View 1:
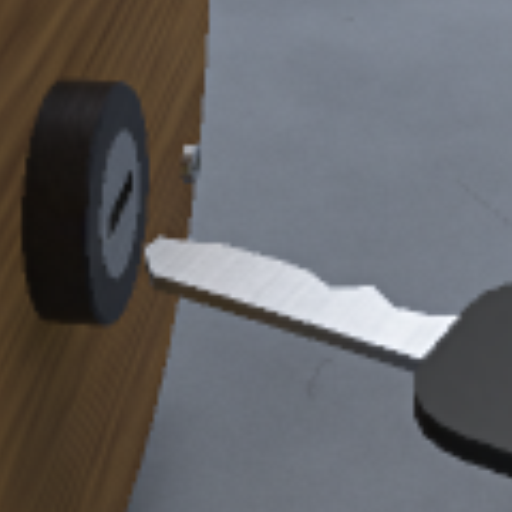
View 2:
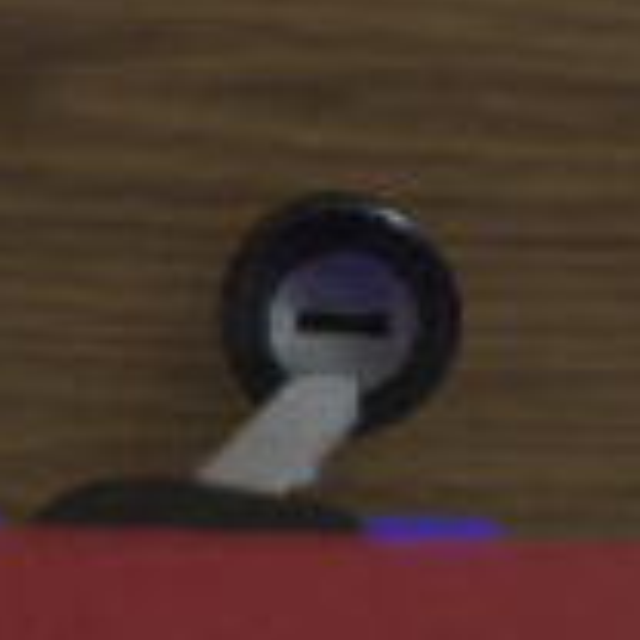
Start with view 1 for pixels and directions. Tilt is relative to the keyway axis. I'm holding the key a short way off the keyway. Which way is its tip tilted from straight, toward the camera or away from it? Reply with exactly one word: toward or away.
away

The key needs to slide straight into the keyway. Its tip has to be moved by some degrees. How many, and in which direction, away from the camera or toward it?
17 degrees, toward the camera.

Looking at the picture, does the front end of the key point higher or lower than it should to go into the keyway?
higher

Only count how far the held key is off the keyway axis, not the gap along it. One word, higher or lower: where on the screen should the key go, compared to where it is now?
higher

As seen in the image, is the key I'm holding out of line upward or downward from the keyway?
downward

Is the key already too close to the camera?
No

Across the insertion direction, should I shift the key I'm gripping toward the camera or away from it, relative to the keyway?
I should shift it toward the camera.

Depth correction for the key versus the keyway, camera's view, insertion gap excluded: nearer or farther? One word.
nearer
